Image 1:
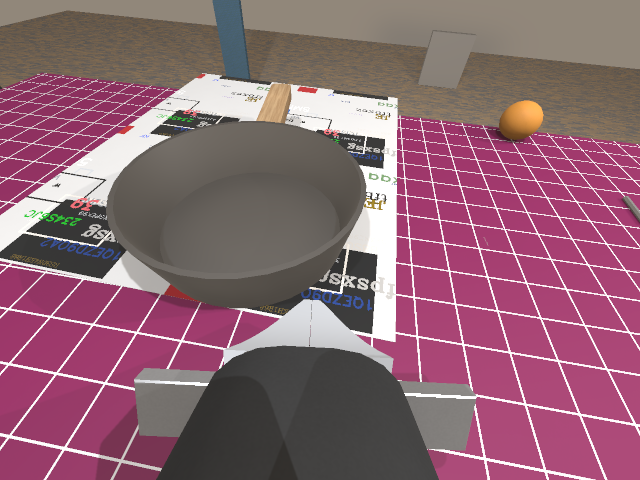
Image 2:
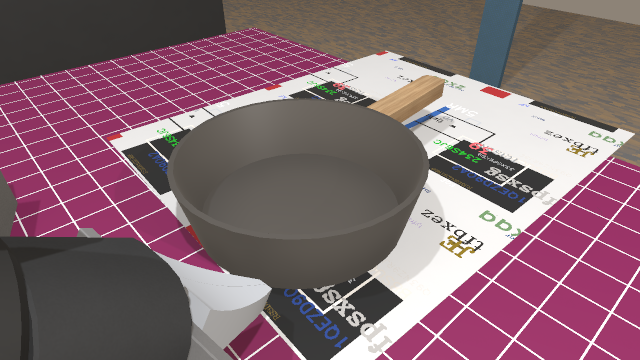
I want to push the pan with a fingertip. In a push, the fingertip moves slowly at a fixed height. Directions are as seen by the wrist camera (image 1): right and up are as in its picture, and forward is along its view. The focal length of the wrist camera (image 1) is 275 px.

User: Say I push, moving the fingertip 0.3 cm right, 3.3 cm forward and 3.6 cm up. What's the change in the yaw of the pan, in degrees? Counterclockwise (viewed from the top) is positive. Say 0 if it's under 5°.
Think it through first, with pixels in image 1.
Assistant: The push goes from (311, 308) to (318, 242).
In image 1, it goes mostly up.
The center of mass is at (253, 206). Projected to the push's height, it's at (252, 200).
The push's line passes right of the center of mass.
Pushing up, right of the center of mass, turns it counterclockwise.
Answer: 12

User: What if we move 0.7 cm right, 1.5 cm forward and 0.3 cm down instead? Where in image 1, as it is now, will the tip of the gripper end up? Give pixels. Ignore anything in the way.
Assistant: (323, 308)

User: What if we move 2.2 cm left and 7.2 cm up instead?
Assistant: (272, 179)

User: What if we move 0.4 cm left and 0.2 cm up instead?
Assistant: (303, 305)

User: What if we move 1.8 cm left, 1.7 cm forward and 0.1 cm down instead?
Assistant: (282, 304)

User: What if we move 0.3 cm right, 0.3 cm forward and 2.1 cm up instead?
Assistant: (317, 269)

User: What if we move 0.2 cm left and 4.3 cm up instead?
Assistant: (307, 231)
